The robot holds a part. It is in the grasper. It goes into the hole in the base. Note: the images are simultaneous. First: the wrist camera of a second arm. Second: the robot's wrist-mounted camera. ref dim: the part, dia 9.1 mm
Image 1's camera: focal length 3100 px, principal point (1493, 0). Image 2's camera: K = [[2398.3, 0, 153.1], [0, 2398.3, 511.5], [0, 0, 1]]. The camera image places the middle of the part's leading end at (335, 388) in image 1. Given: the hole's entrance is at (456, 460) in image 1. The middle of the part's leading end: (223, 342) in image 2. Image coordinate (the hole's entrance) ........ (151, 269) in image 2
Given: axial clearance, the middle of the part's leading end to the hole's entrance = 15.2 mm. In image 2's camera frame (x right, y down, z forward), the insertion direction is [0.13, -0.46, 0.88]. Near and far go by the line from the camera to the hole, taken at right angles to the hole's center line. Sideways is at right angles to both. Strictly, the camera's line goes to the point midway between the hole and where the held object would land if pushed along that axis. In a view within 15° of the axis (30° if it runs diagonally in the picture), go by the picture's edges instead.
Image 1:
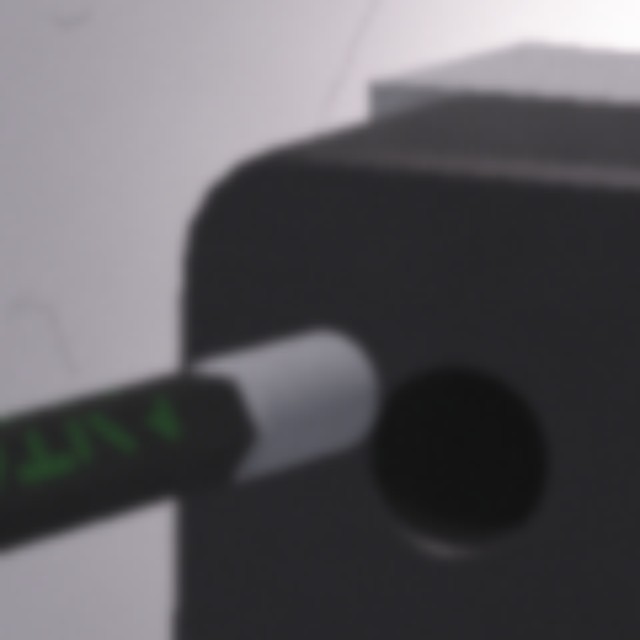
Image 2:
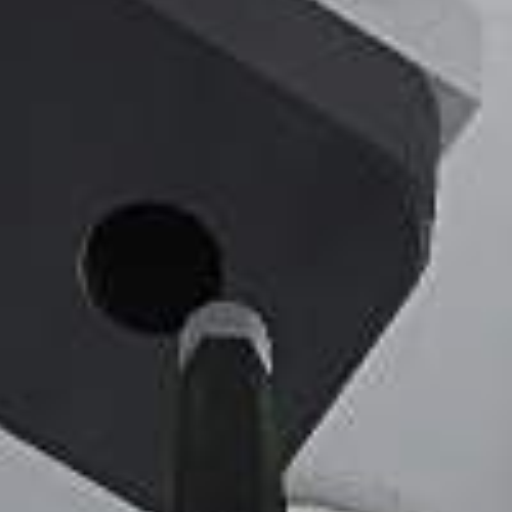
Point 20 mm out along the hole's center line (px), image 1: (347, 522)
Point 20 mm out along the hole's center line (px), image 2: (125, 342)
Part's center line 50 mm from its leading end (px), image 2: (229, 477)
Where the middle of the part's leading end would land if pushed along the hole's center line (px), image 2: (238, 287)
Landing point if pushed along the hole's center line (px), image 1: (419, 349)
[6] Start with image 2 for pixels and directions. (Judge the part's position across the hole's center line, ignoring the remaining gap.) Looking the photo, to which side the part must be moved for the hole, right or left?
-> Left
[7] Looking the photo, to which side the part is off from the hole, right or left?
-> Right
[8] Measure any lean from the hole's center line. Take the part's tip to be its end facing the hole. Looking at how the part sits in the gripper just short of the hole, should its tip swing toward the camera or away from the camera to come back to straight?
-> Its tip should swing 12° toward the camera.
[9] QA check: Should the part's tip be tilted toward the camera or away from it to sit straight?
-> The tip should be tilted 12° toward the camera.
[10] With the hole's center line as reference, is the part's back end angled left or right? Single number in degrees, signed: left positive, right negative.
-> -3
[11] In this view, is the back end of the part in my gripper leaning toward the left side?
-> No
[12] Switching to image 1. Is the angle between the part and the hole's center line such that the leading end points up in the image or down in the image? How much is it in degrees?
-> Down, 7°
